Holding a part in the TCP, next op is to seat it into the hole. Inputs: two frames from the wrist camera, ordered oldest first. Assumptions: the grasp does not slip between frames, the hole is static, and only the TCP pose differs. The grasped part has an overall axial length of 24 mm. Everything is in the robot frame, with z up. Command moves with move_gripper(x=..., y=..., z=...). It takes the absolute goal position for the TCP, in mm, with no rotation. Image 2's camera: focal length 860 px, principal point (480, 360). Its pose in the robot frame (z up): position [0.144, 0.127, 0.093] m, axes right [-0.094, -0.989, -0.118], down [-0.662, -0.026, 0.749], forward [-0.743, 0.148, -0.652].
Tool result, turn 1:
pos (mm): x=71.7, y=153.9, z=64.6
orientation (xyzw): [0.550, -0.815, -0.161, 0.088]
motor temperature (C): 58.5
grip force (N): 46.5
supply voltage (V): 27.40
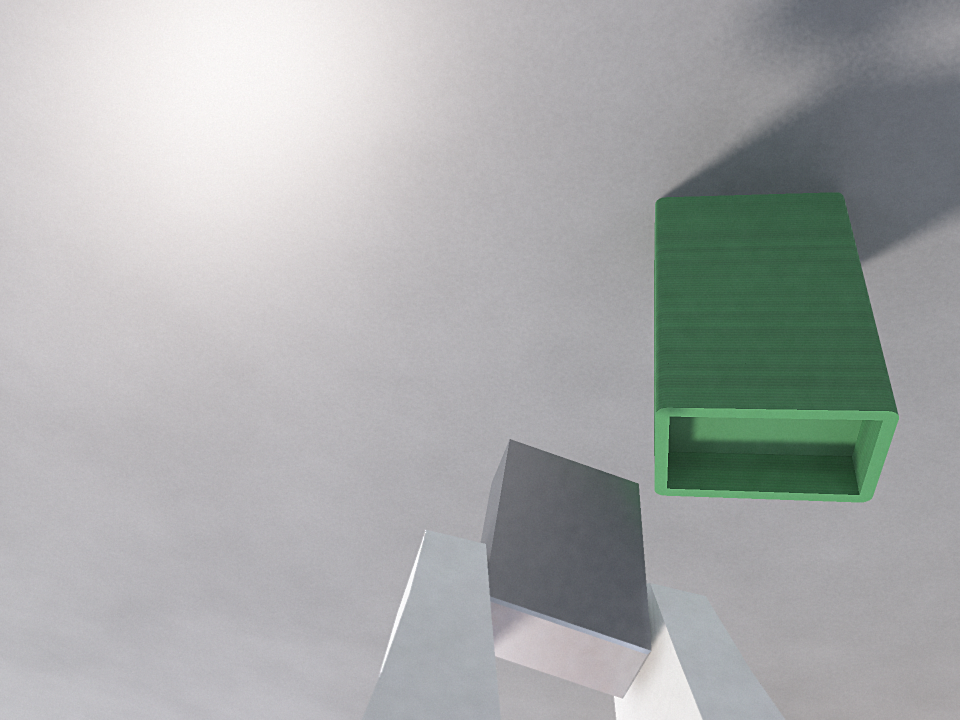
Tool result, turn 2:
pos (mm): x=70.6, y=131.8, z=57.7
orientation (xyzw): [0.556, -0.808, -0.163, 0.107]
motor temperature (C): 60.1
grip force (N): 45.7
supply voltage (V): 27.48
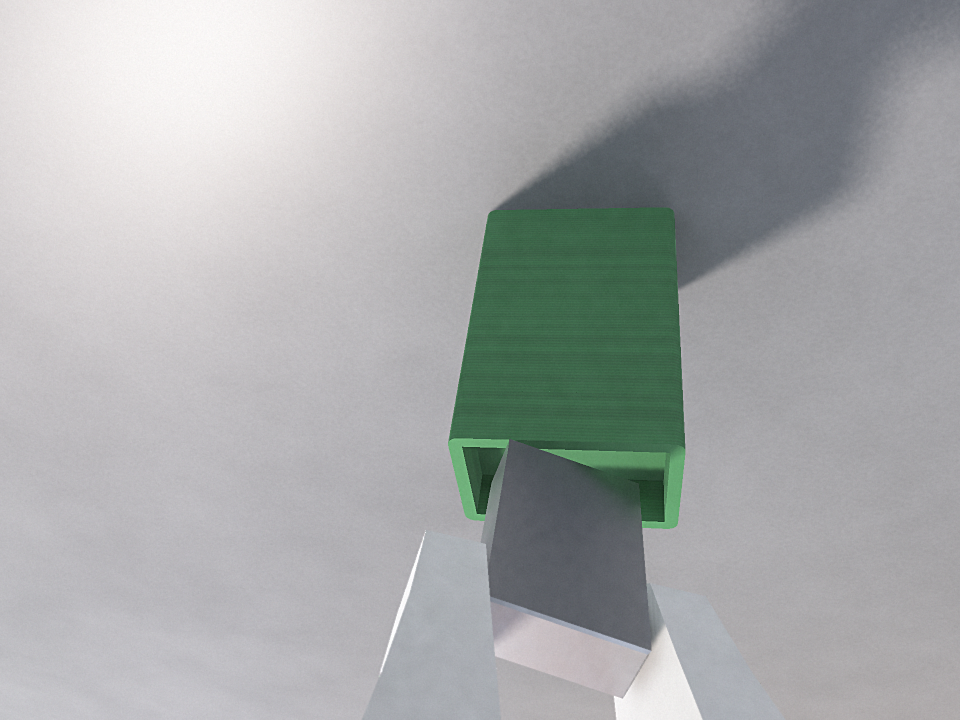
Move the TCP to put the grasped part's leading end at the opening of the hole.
move_gripper(x=65.4, y=131.8, z=54.8)
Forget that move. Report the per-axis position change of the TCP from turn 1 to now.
x=-1.1, y=-22.1, z=-6.9
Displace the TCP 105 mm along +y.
move_gripper(x=70.6, y=236.8, z=57.7)
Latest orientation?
[0.556, -0.808, -0.163, 0.107]
